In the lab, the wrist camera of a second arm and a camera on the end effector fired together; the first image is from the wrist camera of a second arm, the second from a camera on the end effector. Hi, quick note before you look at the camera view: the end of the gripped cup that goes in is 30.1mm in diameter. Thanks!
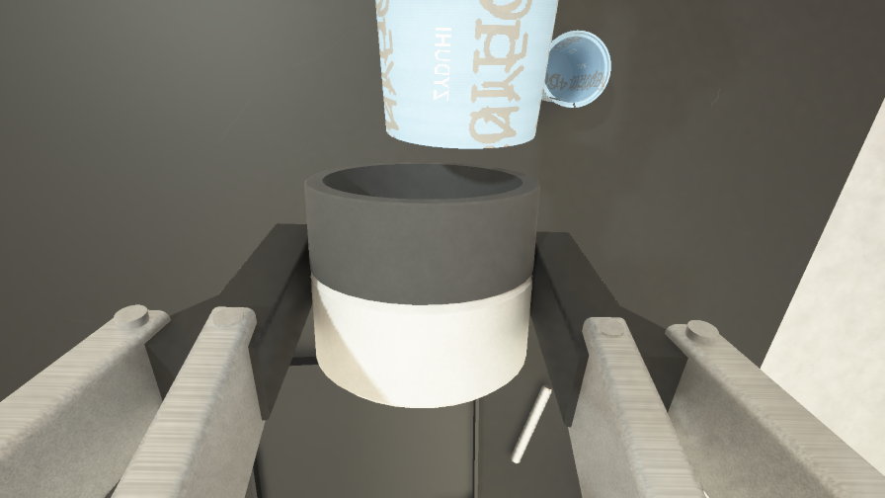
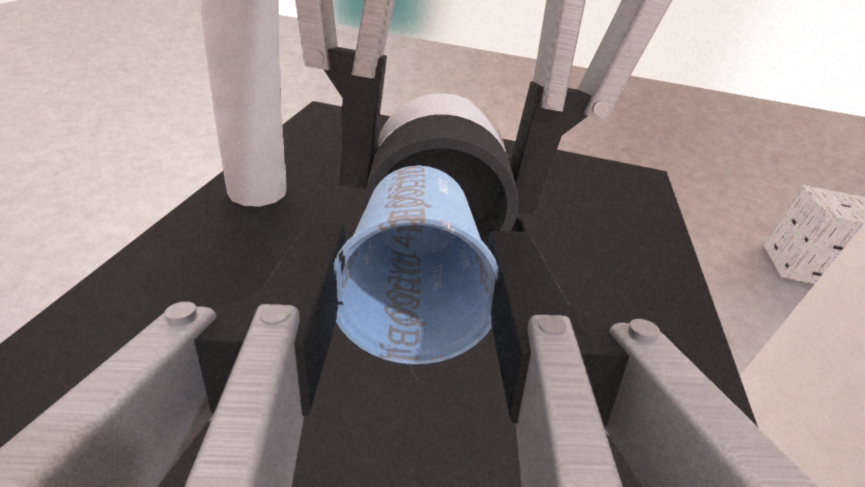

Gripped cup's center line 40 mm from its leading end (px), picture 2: x=415, y=286
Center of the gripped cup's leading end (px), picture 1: x=460, y=130
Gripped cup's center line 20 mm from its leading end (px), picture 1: x=465, y=22
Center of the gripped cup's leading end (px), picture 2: x=418, y=213
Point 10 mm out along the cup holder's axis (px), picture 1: x=423, y=131
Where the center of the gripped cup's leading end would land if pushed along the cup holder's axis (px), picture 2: x=419, y=196
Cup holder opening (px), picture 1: x=422, y=178
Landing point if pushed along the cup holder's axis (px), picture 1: x=458, y=181
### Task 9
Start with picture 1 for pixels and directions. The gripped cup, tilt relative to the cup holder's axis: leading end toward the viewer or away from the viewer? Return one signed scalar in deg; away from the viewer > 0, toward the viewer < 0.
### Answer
7
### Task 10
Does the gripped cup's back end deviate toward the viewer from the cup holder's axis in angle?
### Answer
Yes
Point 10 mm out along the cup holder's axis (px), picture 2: x=441, y=226
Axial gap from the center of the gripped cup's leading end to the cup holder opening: 10.5 mm
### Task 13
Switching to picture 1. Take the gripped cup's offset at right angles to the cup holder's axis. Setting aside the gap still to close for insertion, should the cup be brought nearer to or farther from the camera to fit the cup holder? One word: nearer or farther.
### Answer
farther
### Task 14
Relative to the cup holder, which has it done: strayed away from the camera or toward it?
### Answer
toward
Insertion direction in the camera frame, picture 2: [0.02, -0.58, 0.82]
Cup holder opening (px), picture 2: x=440, y=209
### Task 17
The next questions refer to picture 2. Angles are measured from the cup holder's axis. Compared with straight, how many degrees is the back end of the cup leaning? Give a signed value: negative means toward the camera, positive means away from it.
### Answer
-7°
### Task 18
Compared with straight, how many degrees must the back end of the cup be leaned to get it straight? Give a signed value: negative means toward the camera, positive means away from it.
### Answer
+7°
